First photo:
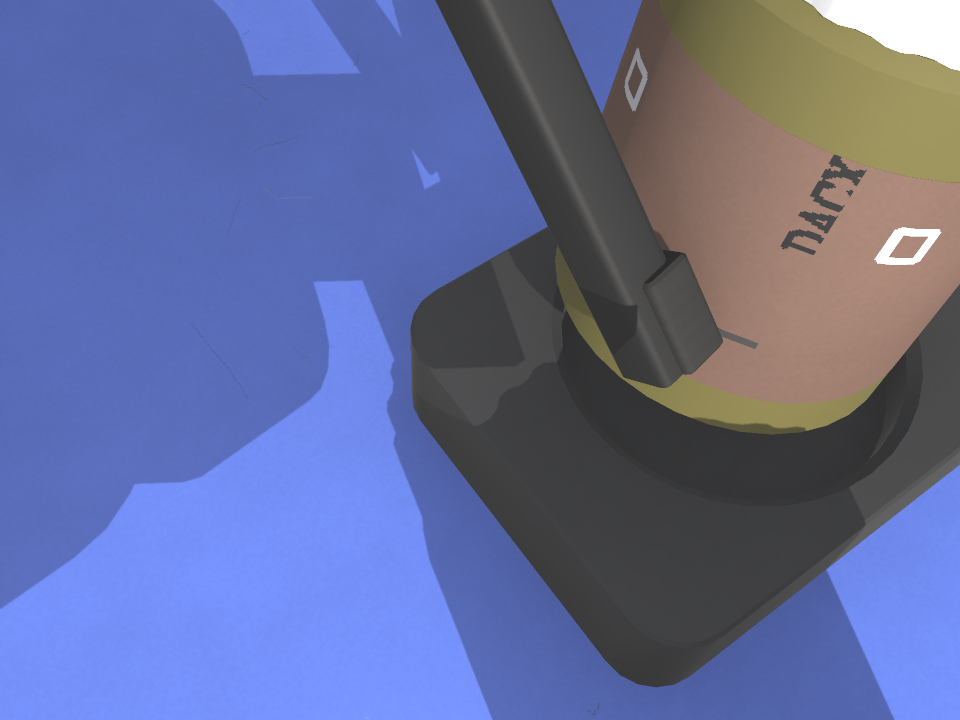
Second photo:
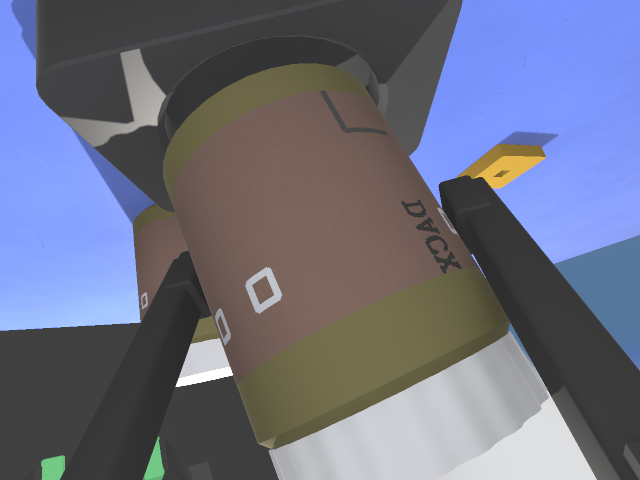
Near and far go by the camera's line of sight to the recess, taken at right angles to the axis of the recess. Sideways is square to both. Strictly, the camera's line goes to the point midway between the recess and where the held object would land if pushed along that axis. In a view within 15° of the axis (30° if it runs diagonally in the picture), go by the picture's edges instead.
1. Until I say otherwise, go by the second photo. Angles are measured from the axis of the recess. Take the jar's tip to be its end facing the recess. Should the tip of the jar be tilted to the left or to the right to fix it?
The tip should be tilted to the right.

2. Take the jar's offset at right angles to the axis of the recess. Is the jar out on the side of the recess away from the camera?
No

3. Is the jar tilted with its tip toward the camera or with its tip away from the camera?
It's tilted 2° with its tip away from the camera.

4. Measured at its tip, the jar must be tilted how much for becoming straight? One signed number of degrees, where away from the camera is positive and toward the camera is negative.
-2°

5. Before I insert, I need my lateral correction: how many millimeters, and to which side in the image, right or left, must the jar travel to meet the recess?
3 mm, right
